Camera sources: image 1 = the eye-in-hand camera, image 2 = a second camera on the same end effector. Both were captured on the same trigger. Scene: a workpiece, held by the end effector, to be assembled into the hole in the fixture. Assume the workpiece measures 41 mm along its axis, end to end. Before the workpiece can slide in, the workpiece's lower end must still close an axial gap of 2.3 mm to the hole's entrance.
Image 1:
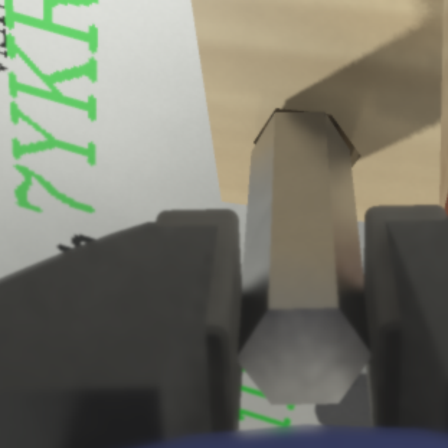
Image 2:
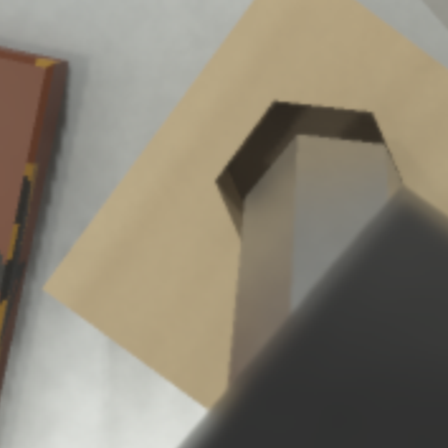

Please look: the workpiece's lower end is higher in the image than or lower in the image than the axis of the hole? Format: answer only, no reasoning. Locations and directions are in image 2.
Lower
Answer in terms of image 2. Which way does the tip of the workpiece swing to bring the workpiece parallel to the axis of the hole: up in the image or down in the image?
Down
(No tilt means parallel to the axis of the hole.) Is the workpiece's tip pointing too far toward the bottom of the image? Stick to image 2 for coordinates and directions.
No
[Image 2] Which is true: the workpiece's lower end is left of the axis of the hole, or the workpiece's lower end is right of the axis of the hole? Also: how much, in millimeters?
1 mm right
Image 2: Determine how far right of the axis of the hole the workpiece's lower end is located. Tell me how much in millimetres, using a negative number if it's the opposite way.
1
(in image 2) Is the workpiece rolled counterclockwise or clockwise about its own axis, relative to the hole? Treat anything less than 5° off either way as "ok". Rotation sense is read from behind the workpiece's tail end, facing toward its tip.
ok
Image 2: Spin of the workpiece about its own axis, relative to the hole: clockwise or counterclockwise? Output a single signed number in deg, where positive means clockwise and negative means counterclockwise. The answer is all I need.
1
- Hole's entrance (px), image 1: (306, 149)
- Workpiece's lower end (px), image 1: (300, 150)
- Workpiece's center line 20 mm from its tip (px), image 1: (302, 235)
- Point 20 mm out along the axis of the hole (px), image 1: (260, 262)
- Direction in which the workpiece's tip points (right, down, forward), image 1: [-0.03, -0.41, 0.91]
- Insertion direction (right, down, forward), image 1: [0.24, -0.60, 0.76]
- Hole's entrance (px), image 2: (313, 192)
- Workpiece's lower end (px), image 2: (331, 207)
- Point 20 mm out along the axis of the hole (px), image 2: (303, 219)
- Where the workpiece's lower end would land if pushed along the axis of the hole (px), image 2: (332, 204)
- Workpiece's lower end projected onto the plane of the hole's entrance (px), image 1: (305, 139)
